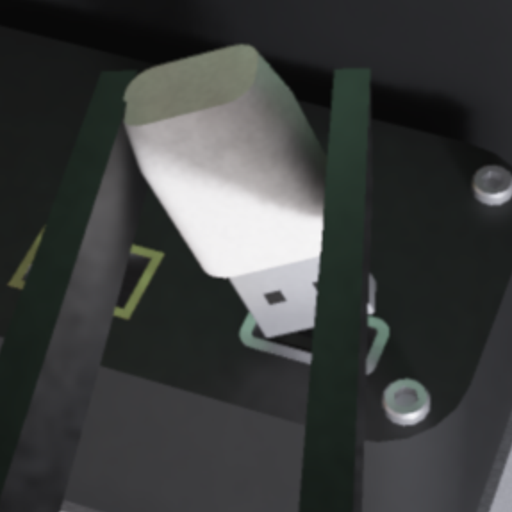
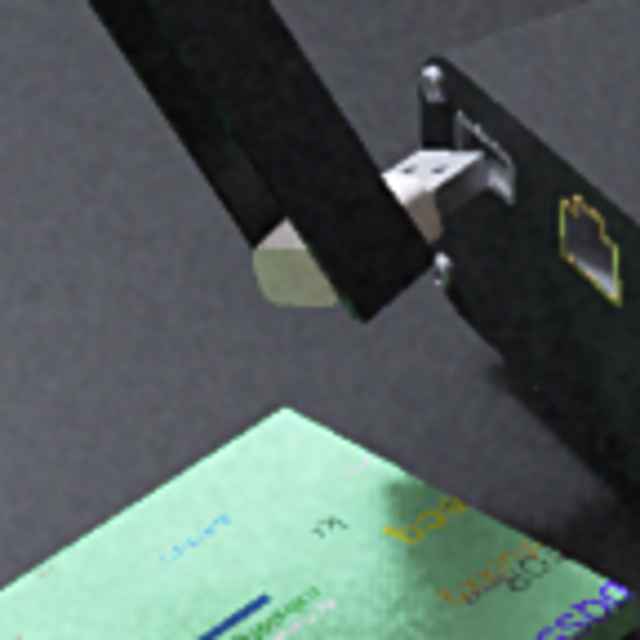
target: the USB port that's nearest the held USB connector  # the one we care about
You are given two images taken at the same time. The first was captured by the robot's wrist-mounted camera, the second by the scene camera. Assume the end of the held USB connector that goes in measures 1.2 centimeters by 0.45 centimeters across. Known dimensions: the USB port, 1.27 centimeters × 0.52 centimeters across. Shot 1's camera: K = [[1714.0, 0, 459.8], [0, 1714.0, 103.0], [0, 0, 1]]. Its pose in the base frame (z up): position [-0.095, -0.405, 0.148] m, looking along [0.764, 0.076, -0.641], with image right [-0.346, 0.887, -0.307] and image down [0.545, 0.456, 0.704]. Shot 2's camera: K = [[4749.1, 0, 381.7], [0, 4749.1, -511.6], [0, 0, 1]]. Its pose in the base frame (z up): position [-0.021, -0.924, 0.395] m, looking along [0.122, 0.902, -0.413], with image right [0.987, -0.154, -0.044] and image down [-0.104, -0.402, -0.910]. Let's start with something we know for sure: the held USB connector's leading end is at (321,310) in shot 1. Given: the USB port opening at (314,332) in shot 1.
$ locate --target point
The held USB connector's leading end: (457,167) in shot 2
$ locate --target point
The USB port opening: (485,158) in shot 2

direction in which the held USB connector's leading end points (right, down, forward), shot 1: [0.32, 0.70, 0.64]
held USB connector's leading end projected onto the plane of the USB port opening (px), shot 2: (482,158)
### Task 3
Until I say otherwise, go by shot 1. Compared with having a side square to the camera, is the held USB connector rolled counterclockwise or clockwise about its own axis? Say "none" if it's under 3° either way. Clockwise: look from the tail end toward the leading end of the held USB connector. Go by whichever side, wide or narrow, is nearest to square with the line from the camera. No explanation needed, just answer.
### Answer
clockwise
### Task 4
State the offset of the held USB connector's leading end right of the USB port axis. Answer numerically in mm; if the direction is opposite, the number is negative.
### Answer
0.9
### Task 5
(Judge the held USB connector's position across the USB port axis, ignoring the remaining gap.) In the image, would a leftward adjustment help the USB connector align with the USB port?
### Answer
Yes
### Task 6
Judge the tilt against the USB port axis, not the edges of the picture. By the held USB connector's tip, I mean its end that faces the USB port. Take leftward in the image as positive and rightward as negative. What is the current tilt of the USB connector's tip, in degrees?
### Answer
-18°
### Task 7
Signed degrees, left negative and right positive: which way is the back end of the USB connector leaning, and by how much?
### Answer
-18°
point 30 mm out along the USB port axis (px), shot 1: (297,146)
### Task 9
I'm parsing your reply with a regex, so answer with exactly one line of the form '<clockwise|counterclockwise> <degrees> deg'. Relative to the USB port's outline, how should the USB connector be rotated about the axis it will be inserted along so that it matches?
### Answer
clockwise 19 deg
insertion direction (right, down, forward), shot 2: [0.87, -0.24, 0.43]
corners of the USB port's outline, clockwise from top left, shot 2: (460,120), (508,163), (510,196), (461,153)
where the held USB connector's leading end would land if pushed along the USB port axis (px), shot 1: (323,331)
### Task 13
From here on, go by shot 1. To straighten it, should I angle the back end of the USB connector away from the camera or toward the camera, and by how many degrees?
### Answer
Toward the camera, 8 degrees
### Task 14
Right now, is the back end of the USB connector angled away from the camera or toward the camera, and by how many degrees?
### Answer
Away from the camera, 8 degrees
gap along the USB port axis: 3.9 mm
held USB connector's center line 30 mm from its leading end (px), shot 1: (202,106)
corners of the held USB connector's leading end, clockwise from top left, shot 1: (269,306), (376,281), (375,314), (265,339)
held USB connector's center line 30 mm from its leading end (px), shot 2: (306,267)
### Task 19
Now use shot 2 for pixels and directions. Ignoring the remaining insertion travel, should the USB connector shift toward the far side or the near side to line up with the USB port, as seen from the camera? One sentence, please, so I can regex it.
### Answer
It should shift toward the near side.
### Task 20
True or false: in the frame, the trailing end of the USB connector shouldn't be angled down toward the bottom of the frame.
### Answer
True
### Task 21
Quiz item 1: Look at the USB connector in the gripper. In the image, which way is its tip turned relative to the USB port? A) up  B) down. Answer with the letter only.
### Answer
A
